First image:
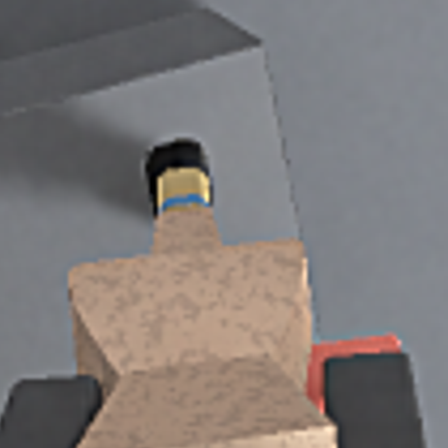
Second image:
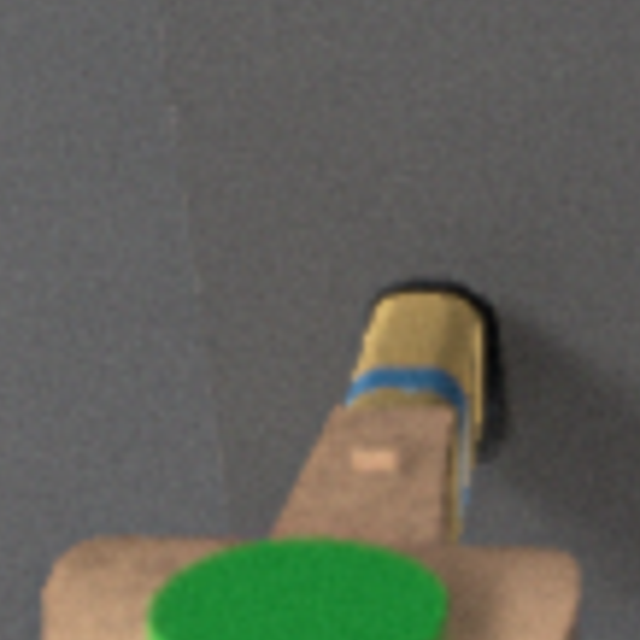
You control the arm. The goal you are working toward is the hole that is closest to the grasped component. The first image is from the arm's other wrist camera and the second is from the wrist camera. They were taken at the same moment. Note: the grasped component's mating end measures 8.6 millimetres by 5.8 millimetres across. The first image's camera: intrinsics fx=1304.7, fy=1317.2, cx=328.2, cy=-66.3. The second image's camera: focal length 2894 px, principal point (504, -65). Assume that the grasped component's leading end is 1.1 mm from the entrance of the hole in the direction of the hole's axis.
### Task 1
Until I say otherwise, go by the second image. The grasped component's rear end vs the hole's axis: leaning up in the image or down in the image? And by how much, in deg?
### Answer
down, 0.2 deg
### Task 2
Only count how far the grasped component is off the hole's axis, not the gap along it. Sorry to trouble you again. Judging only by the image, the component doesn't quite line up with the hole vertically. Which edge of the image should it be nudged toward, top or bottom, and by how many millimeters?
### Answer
Bottom, 2 mm
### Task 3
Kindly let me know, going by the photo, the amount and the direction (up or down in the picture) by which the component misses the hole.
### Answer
Up, 2 mm
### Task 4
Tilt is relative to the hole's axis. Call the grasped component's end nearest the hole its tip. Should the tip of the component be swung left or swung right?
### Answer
It should be swung right.
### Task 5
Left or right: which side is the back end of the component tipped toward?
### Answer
Right
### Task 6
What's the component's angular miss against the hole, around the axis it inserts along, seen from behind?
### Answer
6.5 degrees clockwise
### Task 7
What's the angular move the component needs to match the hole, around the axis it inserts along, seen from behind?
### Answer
6.5 degrees counterclockwise
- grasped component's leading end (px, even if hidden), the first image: (183, 197)
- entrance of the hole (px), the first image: (178, 182)
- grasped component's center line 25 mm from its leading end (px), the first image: (189, 279)
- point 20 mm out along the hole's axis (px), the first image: (224, 237)
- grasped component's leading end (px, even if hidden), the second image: (430, 353)
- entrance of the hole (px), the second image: (439, 373)
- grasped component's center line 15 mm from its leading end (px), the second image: (402, 473)
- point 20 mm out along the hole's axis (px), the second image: (311, 531)
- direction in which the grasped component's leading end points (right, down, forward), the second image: [0.07, -0.25, 0.97]
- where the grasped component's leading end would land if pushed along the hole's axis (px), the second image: (436, 345)
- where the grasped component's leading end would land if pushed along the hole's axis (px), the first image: (180, 194)
